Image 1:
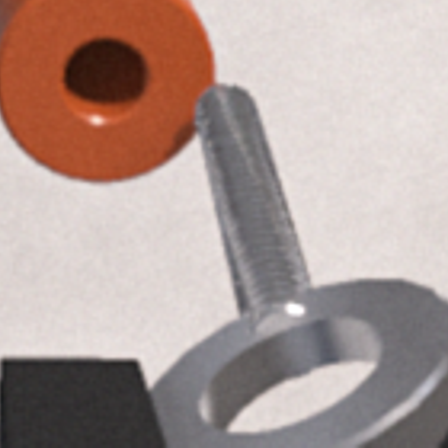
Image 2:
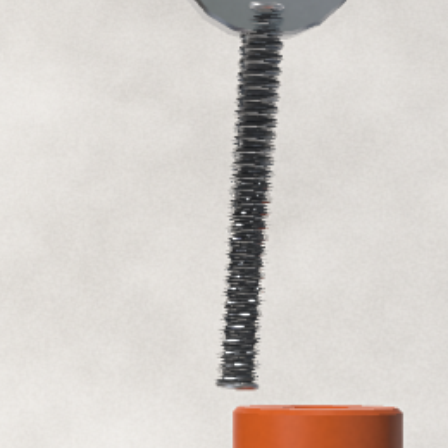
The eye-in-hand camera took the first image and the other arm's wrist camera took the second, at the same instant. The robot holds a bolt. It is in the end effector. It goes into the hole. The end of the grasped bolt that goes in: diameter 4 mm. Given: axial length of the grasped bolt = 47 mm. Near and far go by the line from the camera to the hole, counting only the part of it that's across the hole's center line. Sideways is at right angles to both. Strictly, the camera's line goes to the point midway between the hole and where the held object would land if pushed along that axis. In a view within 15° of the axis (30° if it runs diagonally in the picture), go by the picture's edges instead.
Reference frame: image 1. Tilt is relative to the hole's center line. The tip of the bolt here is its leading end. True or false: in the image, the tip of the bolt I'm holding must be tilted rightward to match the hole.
False

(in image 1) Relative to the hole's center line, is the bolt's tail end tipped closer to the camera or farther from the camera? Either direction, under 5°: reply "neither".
neither

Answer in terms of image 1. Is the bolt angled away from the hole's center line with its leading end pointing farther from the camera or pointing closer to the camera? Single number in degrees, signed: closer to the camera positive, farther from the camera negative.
-3

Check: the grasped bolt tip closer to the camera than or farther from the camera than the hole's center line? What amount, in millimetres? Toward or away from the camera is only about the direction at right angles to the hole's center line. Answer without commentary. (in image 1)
farther, 4 mm

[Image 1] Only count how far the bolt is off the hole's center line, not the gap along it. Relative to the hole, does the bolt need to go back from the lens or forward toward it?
Forward toward the lens, 4 mm.

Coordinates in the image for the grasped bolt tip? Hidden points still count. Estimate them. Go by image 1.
(225, 111)

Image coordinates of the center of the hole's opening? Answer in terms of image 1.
(105, 80)

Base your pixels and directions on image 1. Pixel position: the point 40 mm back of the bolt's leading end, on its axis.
(305, 413)

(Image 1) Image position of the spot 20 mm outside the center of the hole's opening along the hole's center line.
(152, 213)

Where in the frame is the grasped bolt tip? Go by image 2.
(236, 388)

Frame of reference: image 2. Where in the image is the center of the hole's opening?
(316, 407)

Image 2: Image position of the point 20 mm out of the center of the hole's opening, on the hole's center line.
(316, 167)

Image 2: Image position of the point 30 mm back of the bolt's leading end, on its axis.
(261, 39)

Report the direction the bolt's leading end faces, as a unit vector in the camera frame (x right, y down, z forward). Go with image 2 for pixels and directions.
[-0.06, 1.00, 0.05]

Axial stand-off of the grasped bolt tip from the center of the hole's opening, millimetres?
1 mm

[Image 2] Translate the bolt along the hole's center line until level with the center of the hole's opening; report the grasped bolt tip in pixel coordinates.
(236, 405)

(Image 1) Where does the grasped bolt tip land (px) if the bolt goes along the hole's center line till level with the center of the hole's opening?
(221, 102)
